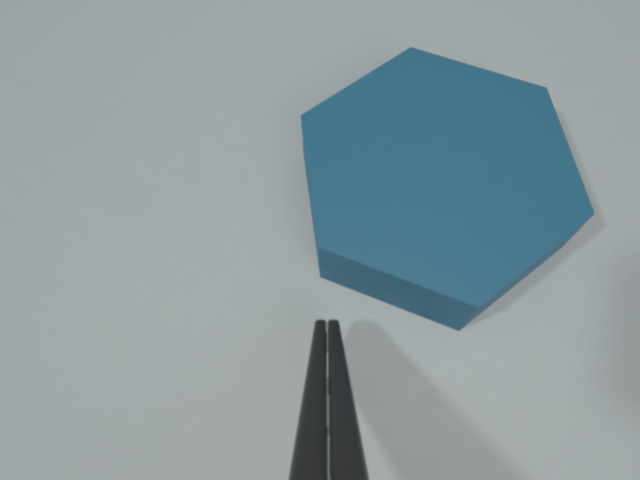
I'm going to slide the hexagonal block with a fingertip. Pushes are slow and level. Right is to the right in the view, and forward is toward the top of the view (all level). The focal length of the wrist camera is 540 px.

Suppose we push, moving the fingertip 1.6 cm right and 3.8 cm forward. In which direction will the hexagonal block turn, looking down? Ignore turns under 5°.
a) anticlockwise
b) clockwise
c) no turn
b

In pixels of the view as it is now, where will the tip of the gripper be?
(380, 210)
